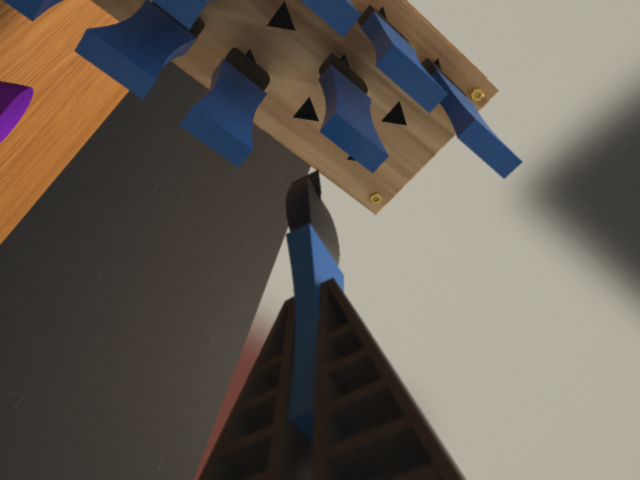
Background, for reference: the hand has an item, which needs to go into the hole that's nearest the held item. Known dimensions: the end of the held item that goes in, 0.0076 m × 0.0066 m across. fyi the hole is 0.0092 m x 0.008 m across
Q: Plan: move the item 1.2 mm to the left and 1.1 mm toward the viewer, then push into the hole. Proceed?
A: Not yet. Tilt the item's back end 3 deg to the left and 5 deg toward the viewer, pivoting on its tip. Roll it 23 deg anticlockwise, as seen from its back end. Then make that move, and push it straight in.
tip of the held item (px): [309, 182]
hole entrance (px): [307, 111]
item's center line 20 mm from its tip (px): [313, 227]
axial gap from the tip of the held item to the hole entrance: 52.5 mm
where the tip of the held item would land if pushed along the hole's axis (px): [310, 115]
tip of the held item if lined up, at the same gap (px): [304, 177]
